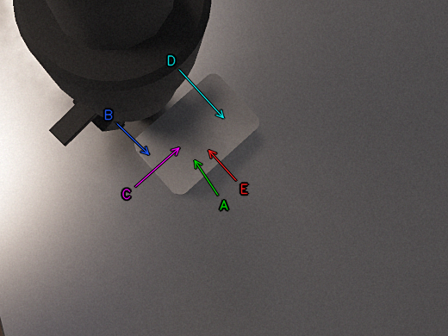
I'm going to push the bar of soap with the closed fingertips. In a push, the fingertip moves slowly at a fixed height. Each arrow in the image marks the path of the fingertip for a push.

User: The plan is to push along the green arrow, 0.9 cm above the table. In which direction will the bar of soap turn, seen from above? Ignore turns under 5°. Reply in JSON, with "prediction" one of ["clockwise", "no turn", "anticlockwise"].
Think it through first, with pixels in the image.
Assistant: The push goes from (217, 195) to (194, 160).
In the image, it goes mostly up.
The center of mass is at (195, 134).
The push's line passes left of the center of mass.
Pushing up, left of the center of mass, turns it clockwise.
Answer: {"prediction": "clockwise"}
